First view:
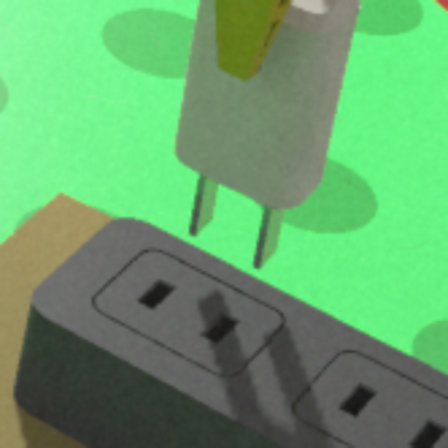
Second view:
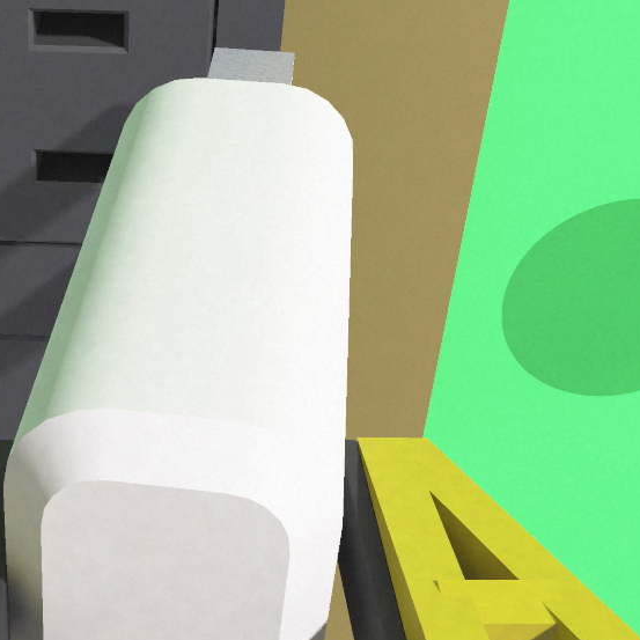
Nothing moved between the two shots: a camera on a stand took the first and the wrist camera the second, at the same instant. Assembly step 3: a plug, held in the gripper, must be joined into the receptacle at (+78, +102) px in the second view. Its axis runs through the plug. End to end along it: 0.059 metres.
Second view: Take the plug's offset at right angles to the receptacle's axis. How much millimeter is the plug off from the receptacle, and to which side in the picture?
14.5 mm to the right
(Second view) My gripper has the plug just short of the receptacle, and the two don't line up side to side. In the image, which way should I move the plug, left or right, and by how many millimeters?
Left, 14.5 mm
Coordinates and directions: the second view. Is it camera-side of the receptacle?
Yes.
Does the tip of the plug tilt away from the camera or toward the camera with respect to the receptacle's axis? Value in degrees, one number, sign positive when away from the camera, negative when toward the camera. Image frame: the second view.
0
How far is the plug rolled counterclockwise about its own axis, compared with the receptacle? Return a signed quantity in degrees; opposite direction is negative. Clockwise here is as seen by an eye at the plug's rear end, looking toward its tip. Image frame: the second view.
0
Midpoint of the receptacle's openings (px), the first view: [188, 311]
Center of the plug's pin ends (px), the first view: [231, 244]
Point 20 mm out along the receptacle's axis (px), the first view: [210, 220]
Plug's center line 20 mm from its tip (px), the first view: [248, 158]
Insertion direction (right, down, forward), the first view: [-0.08, 0.85, 0.52]
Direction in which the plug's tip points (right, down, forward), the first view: [-0.02, 0.81, 0.58]
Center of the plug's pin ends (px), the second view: [248, 131]
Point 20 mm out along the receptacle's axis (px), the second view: [58, 213]
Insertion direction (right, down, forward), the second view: [0.07, -0.61, 0.79]
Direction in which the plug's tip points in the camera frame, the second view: [0.17, -0.60, 0.78]
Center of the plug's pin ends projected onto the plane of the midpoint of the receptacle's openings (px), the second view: [246, 102]
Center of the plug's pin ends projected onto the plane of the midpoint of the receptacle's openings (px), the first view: [225, 270]
